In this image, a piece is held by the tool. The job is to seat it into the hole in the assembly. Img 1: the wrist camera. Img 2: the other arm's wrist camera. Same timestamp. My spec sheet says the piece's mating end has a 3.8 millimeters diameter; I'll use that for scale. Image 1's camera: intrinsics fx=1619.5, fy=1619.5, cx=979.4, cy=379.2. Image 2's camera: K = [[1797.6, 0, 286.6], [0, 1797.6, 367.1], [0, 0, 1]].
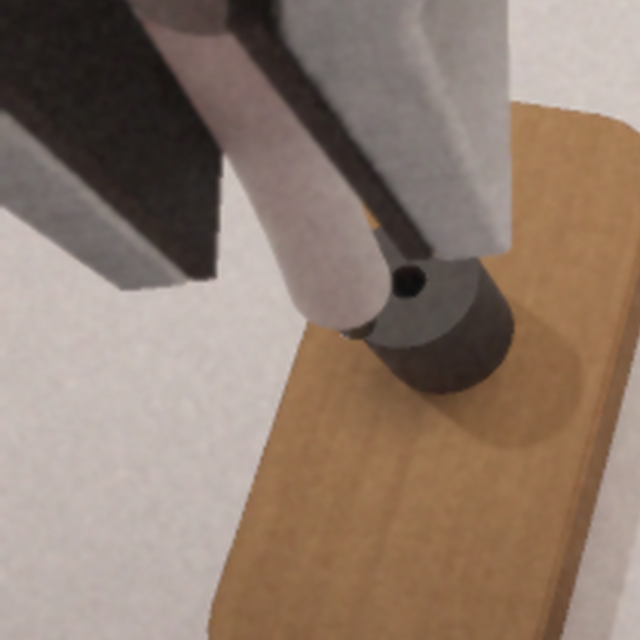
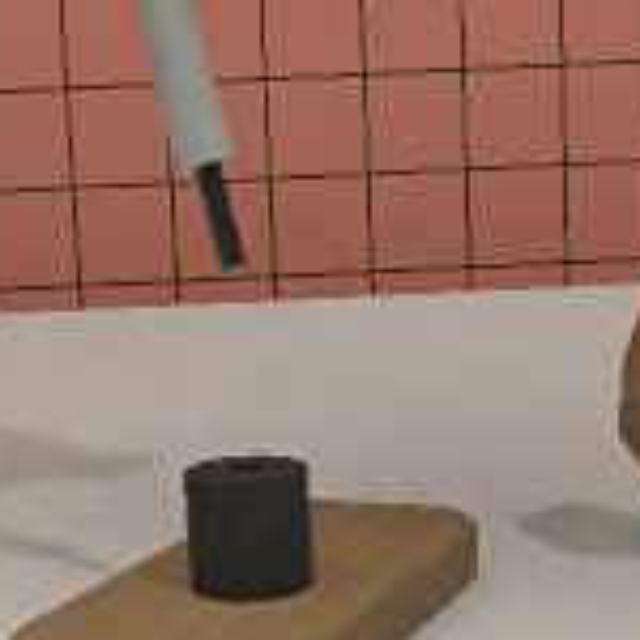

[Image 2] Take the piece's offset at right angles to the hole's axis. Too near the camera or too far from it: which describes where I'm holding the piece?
Too far from it.

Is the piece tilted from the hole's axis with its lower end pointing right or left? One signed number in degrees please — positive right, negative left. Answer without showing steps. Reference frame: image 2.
+11.9

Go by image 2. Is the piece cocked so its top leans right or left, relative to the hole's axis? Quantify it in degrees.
left, 11.9°

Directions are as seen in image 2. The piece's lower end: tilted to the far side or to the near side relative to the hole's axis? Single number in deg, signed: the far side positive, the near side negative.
-12.1

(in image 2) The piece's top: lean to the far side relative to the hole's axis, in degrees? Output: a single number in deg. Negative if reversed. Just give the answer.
+12.1
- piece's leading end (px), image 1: [355, 321]
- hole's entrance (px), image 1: [407, 281]
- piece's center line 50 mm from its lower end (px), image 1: [284, 149]
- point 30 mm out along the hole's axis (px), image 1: [309, 157]
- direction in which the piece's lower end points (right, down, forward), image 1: [-0.26, 0.20, 0.94]
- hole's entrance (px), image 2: [246, 468]
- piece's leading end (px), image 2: [234, 268]
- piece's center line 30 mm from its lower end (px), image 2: [178, 59]
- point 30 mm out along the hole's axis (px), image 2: [234, 239]
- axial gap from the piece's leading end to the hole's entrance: 24.5 mm
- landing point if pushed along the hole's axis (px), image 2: [243, 444]
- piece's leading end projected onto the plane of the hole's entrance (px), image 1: [432, 405]

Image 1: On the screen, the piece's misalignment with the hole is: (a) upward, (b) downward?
(b) downward

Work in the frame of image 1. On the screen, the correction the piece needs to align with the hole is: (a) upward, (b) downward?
(a) upward
